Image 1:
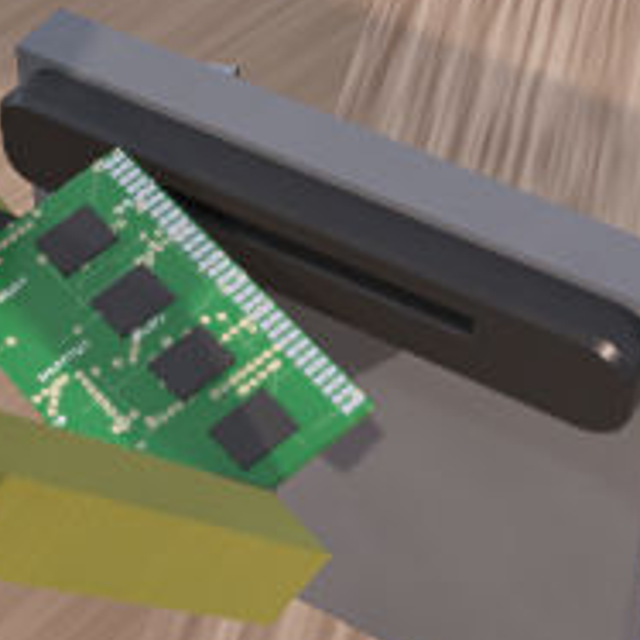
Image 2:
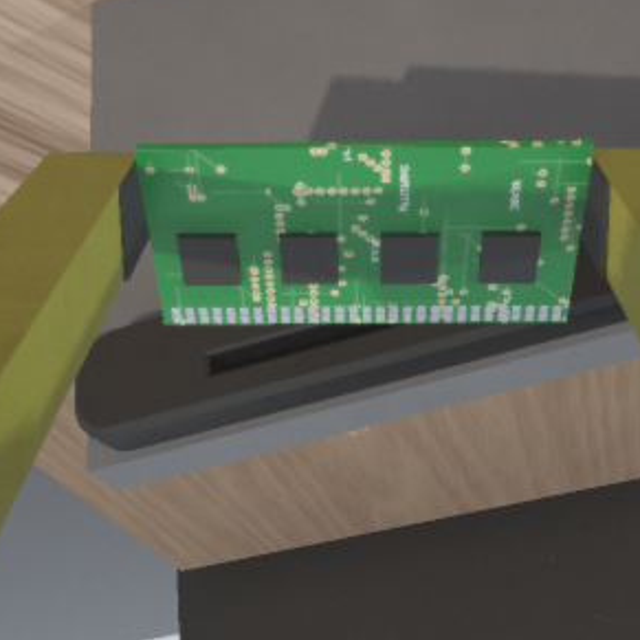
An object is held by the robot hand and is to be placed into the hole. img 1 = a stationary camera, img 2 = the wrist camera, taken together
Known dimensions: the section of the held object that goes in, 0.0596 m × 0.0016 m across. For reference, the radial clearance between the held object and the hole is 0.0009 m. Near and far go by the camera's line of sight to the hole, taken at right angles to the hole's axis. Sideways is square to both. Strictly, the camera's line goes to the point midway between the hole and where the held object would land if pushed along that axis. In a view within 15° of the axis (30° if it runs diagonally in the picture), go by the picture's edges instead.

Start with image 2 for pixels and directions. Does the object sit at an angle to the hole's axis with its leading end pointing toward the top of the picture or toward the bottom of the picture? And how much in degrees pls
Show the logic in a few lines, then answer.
Leading end at (365, 319)
30 mm back along its center line: (364, 174)
If it were straight, that would be at (294, 233)
The difference has a component of 58.6 px toward the top of the picture
At about 6.83 px/mm, that's 58.6 / 6.83 = 8.6 mm
Its tail end leans asin(8.6 / 30) = 17° that way, so its leading end points toward the bottom of the picture
Answer: Down, 17°

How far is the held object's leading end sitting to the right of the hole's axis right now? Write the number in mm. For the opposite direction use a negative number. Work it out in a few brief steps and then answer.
Leading end at (365, 319), hole at (383, 316)
Gap along the axis ≈ 12.8 mm
Pushed straight in, it lands at (390, 349)
Its miss has a component of 6.8 px to the right
Scale that way ≈ 6.05 px/mm
Offset = 6.8 / 6.05 = 1.1 mm
Answer: 1.1

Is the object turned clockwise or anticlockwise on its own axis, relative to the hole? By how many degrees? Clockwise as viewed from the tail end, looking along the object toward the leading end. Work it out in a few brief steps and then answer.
Across its leading end, its midline runs from (171, 321) to (558, 318)
Matched to the hole, that would run from (170, 336) to (555, 303)
So it's rolled about 5° clockwise
Answer: Clockwise, 5°

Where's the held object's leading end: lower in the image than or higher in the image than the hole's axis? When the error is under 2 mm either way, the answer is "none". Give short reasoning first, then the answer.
Leading end at (365, 319), hole at (383, 316)
Gap along the axis ≈ 12.8 mm
Pushed straight in, it lands at (390, 349)
Its miss has a component of 34.2 px toward the bottom of the picture
Scale that way ≈ 6.02 px/mm
Offset = 34.2 / 6.02 = 5.7 mm
Answer: Lower

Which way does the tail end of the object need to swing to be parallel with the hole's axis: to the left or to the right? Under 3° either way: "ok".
Left

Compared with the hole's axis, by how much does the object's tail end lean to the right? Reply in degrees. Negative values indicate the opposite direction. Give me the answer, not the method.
17

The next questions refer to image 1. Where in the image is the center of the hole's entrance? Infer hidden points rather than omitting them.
(291, 251)

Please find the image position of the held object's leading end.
(241, 271)

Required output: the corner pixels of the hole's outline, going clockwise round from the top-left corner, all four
(126, 171), (470, 320), (469, 337), (127, 188)

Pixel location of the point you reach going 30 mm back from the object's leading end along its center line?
(75, 396)

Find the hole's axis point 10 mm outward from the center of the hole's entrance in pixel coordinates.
(254, 289)

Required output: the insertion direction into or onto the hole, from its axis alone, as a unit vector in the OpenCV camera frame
[0.55, -0.56, 0.62]

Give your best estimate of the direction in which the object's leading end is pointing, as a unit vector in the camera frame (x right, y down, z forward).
[0.77, -0.57, 0.27]

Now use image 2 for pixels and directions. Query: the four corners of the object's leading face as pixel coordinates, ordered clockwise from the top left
(172, 316), (558, 314), (559, 322), (171, 325)

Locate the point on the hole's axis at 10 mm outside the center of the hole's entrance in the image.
(364, 292)

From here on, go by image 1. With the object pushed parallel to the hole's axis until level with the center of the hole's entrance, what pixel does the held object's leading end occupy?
(289, 221)
